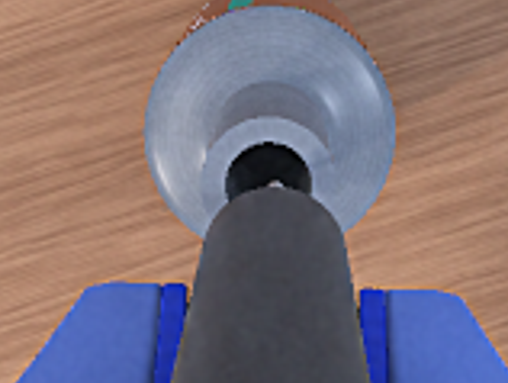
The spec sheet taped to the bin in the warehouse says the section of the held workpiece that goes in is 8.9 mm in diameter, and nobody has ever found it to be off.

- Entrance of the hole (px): [268, 185]
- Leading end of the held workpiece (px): [275, 188]
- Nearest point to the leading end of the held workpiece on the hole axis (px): [268, 190]
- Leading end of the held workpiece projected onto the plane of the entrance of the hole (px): [275, 183]
